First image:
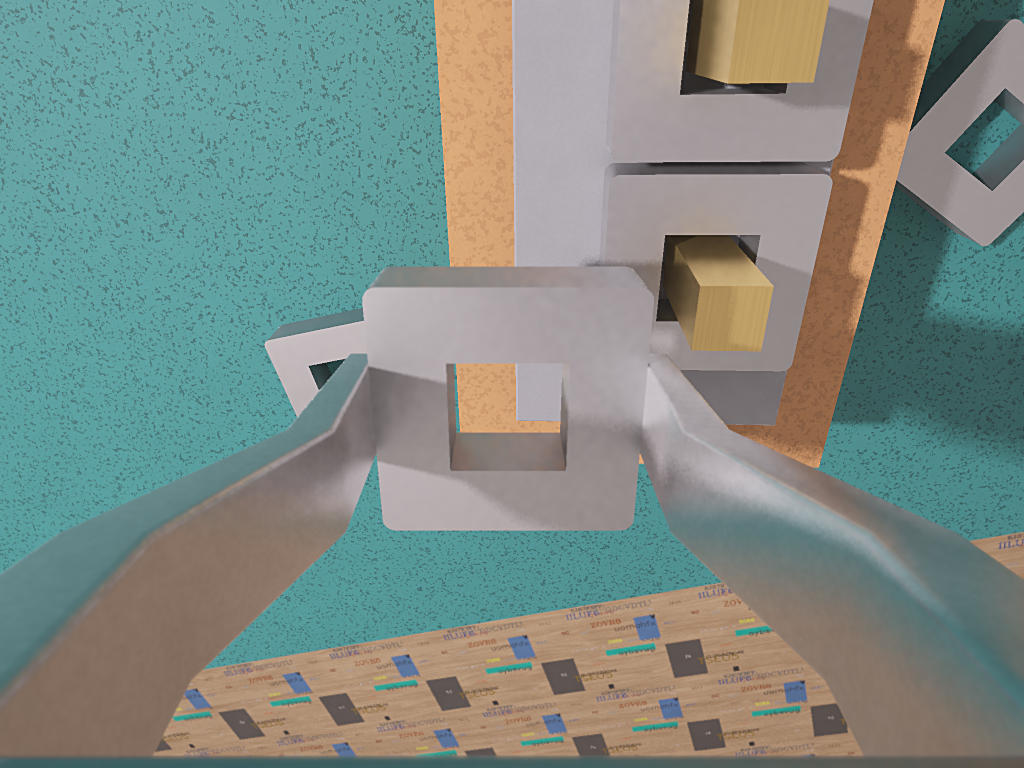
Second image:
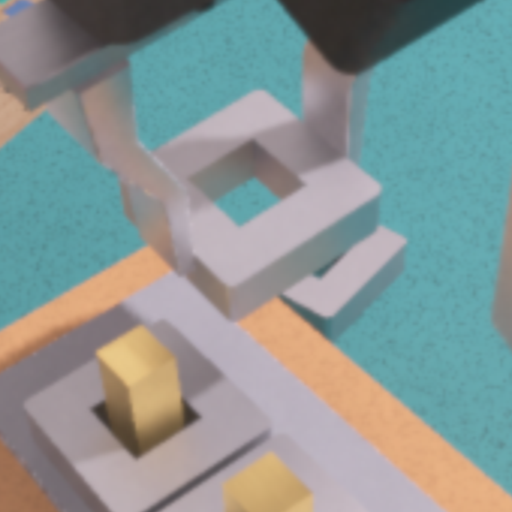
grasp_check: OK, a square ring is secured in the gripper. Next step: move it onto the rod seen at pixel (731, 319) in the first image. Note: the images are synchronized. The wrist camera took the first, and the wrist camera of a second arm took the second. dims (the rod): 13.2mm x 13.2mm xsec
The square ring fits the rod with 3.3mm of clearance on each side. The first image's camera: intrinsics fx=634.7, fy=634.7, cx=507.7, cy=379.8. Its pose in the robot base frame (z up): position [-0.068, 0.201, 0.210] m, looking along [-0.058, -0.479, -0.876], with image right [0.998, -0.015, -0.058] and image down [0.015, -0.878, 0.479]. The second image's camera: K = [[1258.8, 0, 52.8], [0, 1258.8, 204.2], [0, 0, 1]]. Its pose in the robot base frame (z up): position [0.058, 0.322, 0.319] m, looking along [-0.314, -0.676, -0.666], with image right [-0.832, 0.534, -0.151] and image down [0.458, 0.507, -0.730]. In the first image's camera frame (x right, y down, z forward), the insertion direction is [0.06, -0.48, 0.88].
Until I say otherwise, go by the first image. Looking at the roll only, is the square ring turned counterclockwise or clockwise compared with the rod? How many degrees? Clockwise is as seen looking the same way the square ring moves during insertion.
1° clockwise

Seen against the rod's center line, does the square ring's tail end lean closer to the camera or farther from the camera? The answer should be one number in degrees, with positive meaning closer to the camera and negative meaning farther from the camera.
4

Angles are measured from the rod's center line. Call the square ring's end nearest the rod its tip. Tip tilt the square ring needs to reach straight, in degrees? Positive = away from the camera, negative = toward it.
-4°

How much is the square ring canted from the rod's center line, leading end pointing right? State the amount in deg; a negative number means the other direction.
-5
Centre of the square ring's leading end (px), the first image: [508, 385]
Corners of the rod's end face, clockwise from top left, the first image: [700, 285], [773, 286], [761, 351], [691, 350]
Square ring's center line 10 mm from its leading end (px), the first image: [508, 408]
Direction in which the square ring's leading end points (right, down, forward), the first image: [0.00, -0.39, 0.92]
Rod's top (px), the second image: [135, 354]
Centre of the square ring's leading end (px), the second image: [248, 220]
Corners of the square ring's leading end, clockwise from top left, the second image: [120, 212], [261, 126], [382, 228], [233, 326]
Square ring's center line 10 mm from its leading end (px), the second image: [246, 192]
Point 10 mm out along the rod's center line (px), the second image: [130, 325]
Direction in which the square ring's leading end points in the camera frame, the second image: [0.15, 0.65, 0.74]
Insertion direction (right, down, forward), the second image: [0.15, 0.73, 0.67]
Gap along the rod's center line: 10 mm
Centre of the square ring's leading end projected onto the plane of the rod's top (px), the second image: [250, 249]
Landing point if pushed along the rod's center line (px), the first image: [511, 360]

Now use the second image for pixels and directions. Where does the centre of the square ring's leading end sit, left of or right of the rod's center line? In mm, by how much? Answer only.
30 mm right

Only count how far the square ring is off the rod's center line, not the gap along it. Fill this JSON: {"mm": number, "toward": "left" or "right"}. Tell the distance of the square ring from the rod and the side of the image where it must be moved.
{"mm": 30, "toward": "left"}
